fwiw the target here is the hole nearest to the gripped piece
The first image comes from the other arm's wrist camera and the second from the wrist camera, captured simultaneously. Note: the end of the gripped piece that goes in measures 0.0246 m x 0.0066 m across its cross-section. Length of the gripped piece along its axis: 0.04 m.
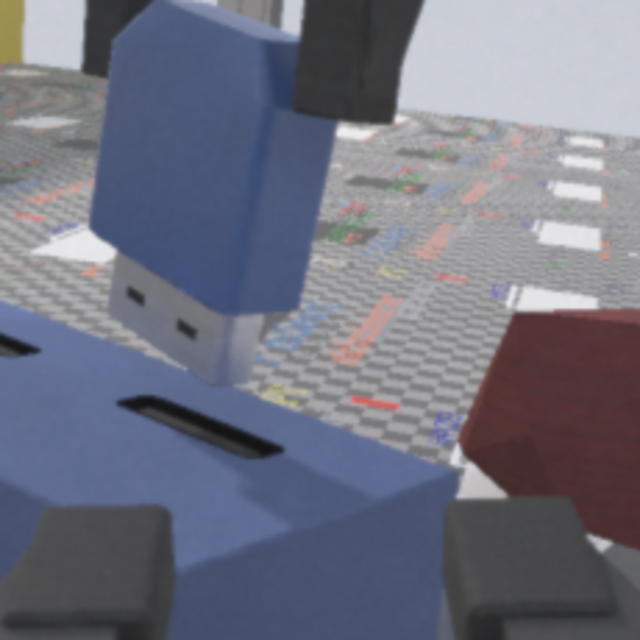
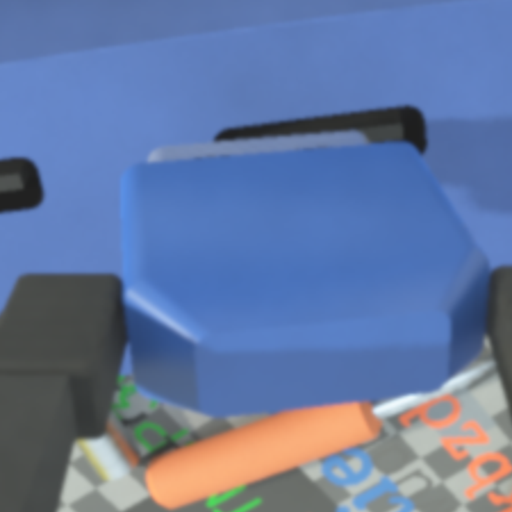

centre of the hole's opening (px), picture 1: [197, 425]
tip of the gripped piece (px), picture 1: [176, 345]
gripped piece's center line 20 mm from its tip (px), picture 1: [203, 191]
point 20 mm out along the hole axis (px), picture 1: [210, 264]
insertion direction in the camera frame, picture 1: [-0.10, 0.94, 0.31]
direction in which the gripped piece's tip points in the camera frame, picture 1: [-0.20, 0.89, 0.40]
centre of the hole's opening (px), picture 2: [320, 144]
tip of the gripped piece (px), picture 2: [259, 165]
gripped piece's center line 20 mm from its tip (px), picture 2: [287, 248]
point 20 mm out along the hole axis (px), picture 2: [327, 222]
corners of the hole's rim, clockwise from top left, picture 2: [209, 130], [424, 102], [429, 158], [219, 185]
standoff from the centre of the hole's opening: 8 mm
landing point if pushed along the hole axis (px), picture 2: [260, 136]
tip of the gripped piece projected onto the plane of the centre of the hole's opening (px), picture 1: [171, 407]
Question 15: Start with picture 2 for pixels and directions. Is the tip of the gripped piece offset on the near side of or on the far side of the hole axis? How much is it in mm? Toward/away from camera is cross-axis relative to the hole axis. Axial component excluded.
1 mm to the near side
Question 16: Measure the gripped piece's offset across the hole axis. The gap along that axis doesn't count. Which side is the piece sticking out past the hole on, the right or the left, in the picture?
left
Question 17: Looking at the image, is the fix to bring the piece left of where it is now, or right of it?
The fix is to bring it right.
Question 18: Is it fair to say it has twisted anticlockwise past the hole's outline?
No
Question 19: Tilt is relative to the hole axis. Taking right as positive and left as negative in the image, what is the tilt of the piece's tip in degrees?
-8°
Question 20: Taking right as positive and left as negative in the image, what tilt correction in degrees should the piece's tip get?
8°
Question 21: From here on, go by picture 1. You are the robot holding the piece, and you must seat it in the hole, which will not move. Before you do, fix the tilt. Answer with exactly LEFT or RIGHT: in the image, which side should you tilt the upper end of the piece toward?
LEFT
